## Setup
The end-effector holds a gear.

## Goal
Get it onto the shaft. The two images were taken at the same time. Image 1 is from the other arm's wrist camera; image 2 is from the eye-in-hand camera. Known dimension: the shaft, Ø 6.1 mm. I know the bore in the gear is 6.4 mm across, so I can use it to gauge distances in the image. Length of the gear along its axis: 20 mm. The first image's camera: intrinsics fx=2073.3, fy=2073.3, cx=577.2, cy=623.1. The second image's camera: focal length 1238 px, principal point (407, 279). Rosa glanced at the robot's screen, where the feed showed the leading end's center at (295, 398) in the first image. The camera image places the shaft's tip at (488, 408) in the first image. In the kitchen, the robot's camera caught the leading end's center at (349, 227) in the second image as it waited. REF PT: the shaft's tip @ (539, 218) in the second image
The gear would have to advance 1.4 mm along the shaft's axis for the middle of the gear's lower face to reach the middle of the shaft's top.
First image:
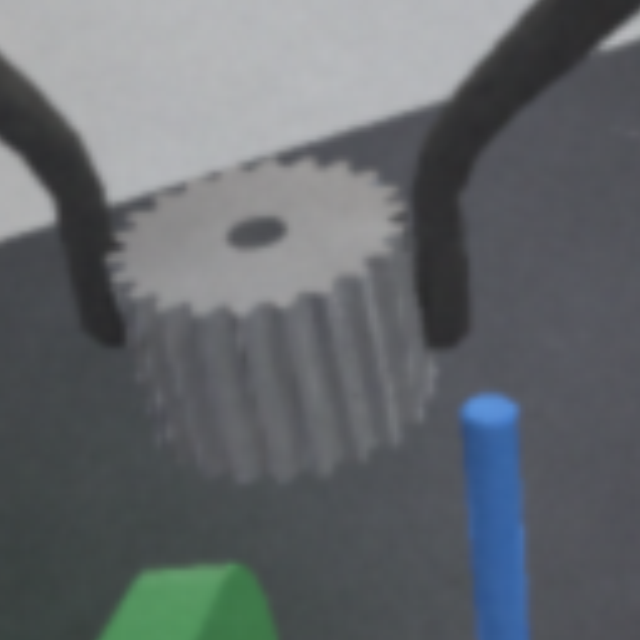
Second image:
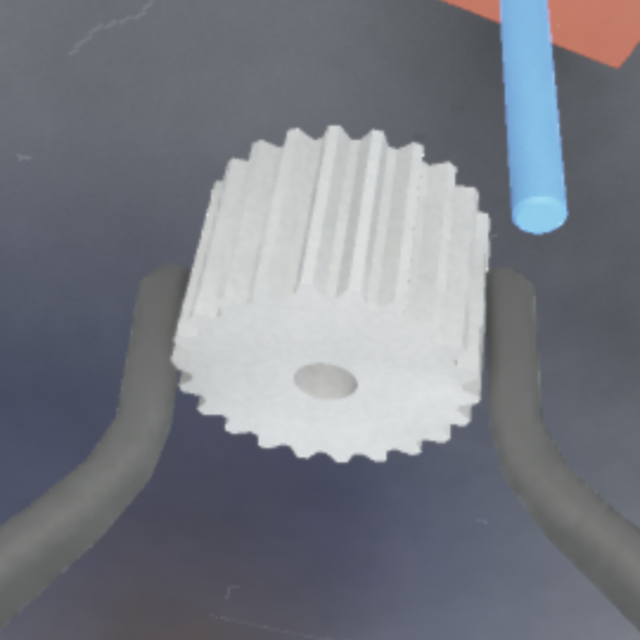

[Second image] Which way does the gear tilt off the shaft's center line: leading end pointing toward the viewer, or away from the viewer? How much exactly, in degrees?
away, 0.7°
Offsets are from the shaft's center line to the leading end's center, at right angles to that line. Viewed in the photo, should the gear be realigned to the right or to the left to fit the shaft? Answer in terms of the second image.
Right
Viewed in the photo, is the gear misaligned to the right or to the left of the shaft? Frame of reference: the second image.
Left
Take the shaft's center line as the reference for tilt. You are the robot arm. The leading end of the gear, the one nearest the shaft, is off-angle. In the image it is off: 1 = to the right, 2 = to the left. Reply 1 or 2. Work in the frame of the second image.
1
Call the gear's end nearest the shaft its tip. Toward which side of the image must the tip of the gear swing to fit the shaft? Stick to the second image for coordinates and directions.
Left
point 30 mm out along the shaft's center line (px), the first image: (472, 159)
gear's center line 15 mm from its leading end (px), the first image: (267, 279)
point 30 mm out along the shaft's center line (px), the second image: (557, 455)
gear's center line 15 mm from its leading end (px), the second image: (332, 337)
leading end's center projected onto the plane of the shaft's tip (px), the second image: (350, 218)
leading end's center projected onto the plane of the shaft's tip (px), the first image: (296, 408)
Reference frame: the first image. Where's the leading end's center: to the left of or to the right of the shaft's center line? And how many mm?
left, 20.6 mm
